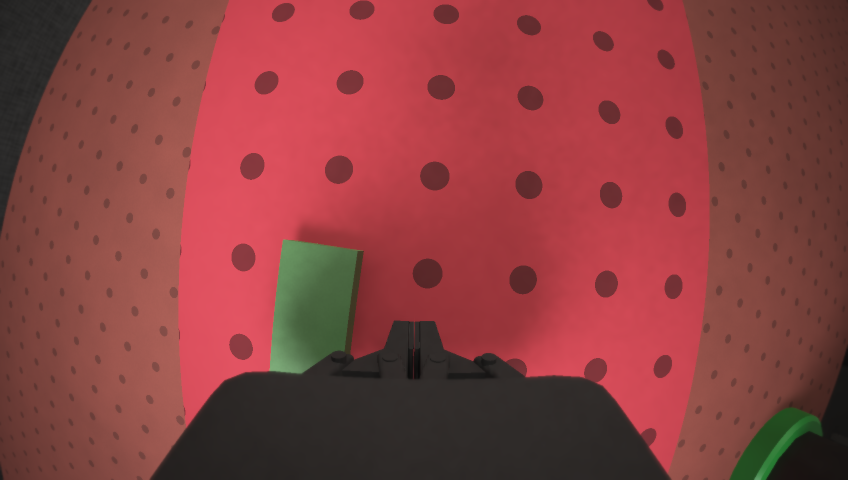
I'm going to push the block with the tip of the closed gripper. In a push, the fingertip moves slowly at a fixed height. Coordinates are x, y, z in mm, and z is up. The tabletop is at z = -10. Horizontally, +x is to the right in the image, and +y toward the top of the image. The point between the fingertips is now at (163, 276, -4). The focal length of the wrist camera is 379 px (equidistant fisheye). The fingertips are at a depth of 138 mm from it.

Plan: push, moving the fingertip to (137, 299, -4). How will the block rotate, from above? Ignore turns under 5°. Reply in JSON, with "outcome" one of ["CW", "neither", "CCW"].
{"outcome": "CCW"}

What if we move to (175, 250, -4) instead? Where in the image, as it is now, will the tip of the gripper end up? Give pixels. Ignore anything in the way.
(446, 402)
